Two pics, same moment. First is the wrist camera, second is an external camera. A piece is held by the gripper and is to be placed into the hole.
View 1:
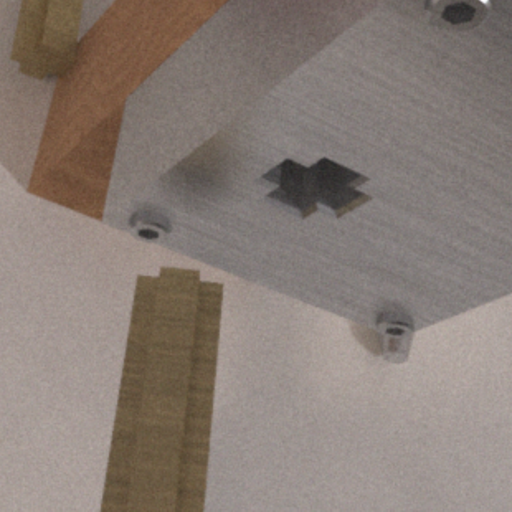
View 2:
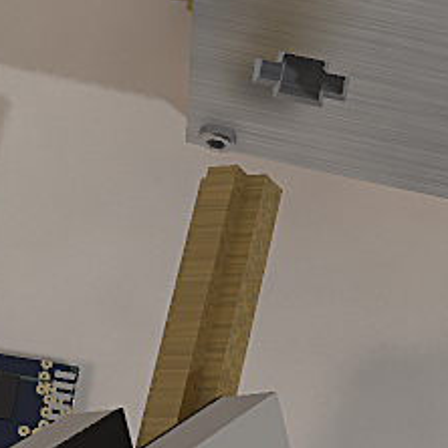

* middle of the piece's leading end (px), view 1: [180, 287]
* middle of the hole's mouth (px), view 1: [313, 189]
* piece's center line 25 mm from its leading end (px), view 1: [157, 476]
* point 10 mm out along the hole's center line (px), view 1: [311, 257]
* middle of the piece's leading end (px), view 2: [241, 184]
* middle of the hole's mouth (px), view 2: [300, 80]
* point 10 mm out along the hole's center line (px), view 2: [287, 135]
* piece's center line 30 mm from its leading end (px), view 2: [202, 352]
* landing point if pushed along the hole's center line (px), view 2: [252, 137]
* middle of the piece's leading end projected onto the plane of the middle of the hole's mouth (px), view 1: [187, 231]

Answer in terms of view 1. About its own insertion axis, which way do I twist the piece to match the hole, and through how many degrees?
Clockwise, through 32 degrees.

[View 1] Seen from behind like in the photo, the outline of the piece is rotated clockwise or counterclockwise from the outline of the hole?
counterclockwise

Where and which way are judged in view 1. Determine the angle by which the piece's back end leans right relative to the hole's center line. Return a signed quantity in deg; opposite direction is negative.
0

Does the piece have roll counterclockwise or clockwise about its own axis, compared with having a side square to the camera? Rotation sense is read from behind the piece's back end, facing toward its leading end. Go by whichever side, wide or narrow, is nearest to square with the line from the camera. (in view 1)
counterclockwise

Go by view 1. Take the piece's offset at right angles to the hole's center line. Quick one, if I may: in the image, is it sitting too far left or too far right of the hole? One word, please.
left

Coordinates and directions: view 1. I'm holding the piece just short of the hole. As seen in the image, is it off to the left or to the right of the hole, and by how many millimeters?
To the left, 17.5 mm

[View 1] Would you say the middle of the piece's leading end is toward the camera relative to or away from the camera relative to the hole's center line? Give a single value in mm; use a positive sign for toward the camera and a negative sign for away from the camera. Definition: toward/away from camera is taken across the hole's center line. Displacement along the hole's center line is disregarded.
-15.4

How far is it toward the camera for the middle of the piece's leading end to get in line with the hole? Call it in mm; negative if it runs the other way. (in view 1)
15.4

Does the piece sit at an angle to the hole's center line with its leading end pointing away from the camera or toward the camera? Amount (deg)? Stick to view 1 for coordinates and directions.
0 deg
